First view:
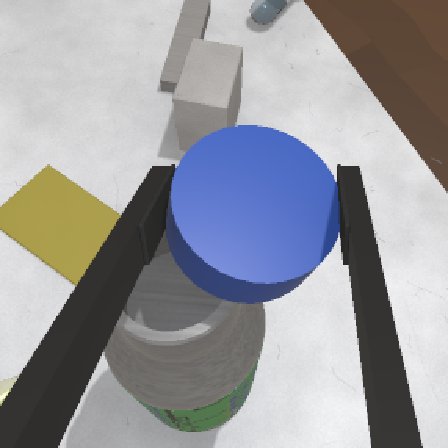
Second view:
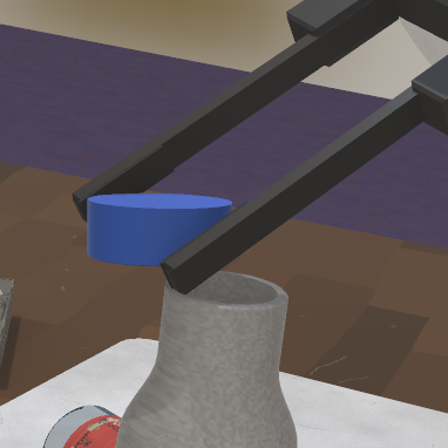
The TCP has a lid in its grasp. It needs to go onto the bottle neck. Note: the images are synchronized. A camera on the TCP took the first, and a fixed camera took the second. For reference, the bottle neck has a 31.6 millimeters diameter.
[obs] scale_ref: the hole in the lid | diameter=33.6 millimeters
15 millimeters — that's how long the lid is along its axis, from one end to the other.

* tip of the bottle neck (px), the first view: (173, 273)
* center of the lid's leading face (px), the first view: (246, 226)
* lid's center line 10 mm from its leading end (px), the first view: (255, 207)
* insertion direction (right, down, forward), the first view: [-0.13, 0.49, 0.86]
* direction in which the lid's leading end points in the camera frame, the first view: [-0.30, 0.47, 0.83]
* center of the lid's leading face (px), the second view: (160, 256)
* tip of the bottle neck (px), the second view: (227, 288)
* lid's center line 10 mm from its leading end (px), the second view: (160, 218)
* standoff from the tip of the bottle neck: 5 mm
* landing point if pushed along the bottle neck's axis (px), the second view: (158, 273)
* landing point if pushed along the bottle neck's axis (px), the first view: (245, 234)
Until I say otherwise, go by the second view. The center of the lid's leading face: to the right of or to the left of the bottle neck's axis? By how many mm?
18 mm left
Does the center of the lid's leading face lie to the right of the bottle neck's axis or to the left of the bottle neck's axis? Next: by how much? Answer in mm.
18 mm left
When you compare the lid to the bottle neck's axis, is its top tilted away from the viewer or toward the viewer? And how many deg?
8° away
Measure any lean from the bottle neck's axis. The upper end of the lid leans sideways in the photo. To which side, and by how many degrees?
Left, 6°
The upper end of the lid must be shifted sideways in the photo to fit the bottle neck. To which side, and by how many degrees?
Right, 6°
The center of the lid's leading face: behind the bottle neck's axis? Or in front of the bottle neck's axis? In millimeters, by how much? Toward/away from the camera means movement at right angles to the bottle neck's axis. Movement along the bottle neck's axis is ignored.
6 mm behind
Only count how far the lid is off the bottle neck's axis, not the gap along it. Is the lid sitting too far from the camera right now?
Yes
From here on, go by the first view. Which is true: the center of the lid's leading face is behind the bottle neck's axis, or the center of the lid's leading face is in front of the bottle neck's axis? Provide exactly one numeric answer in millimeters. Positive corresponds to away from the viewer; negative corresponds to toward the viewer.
8
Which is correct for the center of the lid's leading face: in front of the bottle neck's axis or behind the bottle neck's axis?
behind
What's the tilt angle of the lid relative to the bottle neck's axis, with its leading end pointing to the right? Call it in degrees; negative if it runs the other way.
-10
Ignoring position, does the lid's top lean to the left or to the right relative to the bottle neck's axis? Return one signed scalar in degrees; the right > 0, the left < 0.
10
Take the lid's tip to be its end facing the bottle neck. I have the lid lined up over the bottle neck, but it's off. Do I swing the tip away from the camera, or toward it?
Toward the camera.
